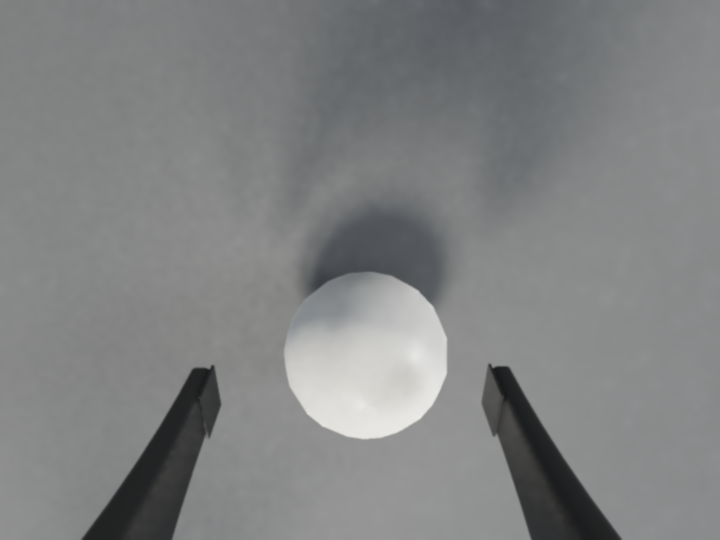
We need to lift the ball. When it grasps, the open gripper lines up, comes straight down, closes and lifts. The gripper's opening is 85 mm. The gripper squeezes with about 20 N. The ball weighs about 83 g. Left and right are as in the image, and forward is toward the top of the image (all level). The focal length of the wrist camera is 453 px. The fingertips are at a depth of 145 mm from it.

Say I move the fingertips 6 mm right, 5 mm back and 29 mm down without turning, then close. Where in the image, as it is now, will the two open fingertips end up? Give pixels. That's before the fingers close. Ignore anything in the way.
(256, 342) and (478, 341)

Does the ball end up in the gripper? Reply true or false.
true
